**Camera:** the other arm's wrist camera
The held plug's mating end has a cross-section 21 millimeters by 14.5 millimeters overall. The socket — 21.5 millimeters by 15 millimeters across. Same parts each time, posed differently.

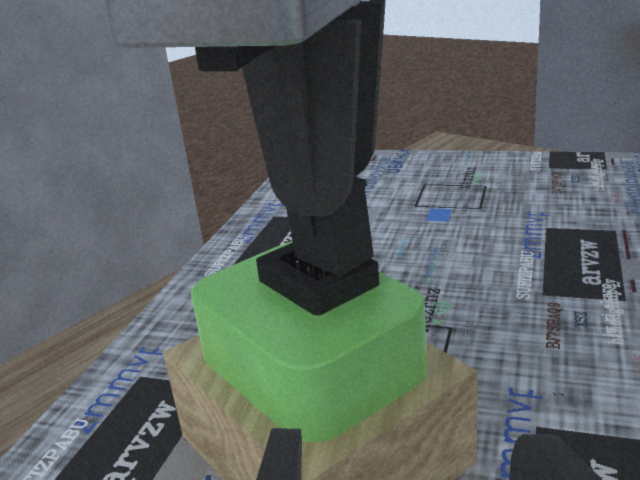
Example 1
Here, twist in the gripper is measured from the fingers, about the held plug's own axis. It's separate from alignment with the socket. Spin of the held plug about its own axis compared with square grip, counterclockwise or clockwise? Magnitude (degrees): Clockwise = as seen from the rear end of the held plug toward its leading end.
Clockwise, 31.6°
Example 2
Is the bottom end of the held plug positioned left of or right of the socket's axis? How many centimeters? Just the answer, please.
Right, 0.59 cm
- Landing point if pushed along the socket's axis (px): (334, 259)

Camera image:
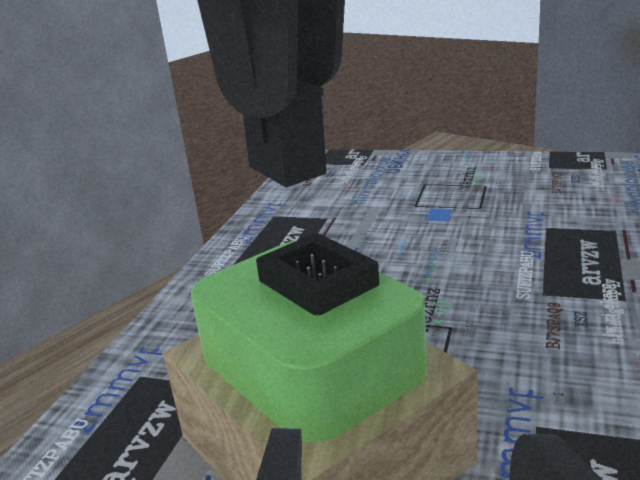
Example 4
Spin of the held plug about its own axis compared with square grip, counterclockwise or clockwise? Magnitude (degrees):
Clockwise, 26.2°
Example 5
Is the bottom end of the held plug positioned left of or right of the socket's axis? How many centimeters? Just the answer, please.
Left, 0.54 cm
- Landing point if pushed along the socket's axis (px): (297, 255)

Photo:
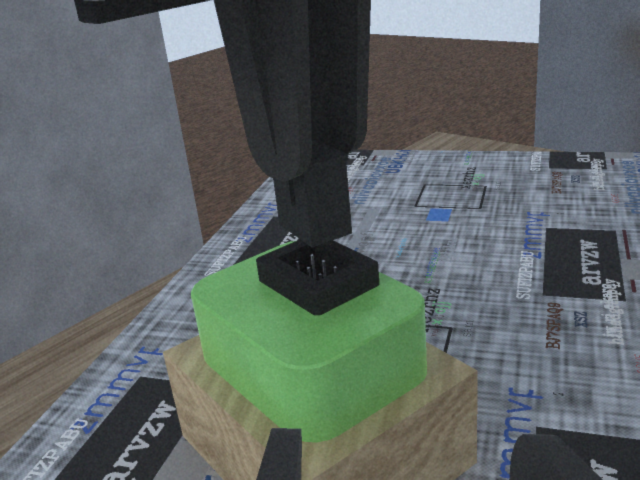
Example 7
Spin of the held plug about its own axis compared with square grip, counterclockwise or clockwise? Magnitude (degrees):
Clockwise, 13.8°
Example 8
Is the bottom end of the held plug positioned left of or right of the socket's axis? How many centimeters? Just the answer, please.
Right, 0.09 cm
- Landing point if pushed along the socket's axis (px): (317, 253)

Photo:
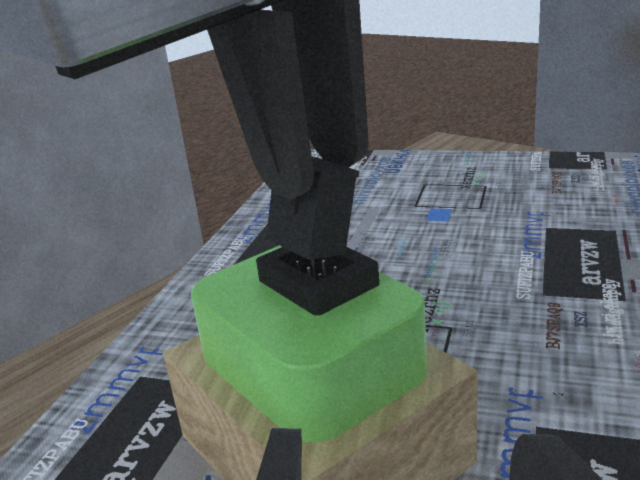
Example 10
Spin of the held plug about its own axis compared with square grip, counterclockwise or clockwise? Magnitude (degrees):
Clockwise, 0.1°
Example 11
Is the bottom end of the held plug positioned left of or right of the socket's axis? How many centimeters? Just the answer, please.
Left, 0.27 cm
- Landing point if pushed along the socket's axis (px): (307, 265)

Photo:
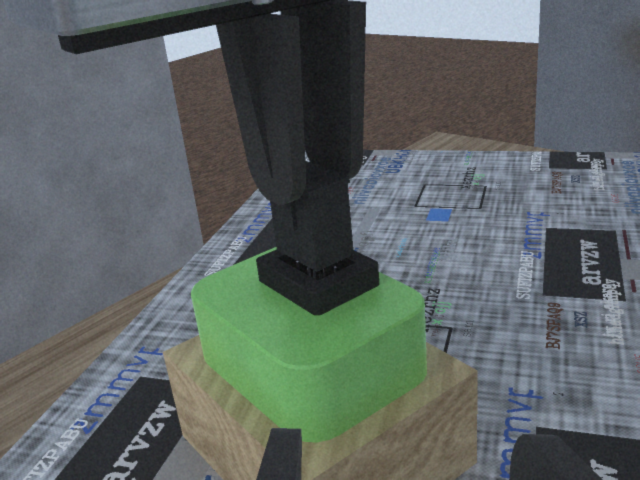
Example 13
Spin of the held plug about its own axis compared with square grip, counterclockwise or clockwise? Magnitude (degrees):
0.0°
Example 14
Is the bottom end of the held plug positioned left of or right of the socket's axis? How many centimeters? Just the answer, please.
0.00 cm
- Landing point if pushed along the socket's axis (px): (315, 260)

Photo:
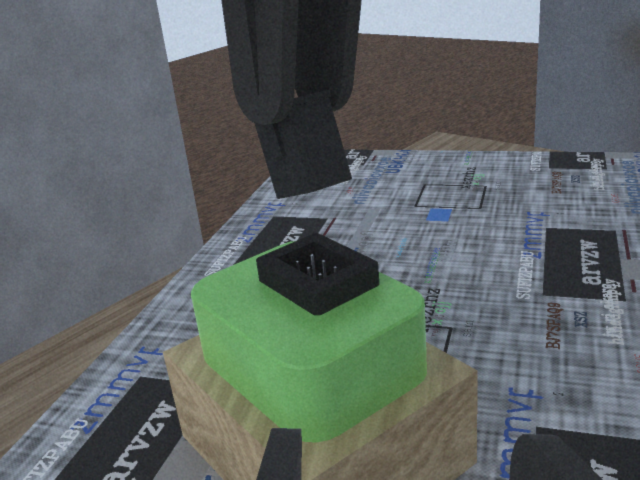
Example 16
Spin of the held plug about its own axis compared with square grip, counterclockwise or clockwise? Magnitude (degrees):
Clockwise, 7.0°
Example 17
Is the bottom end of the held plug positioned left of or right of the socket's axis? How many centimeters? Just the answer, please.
Right, 0.19 cm
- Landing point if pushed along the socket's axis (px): (321, 263)

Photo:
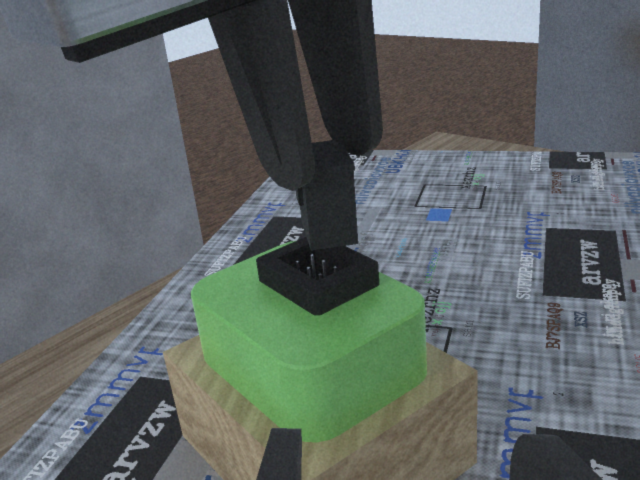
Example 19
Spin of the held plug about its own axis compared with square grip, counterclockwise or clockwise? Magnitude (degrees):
Clockwise, 29.1°
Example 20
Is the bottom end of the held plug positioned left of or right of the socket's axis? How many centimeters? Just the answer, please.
Right, 0.51 cm
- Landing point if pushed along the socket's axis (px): (331, 254)
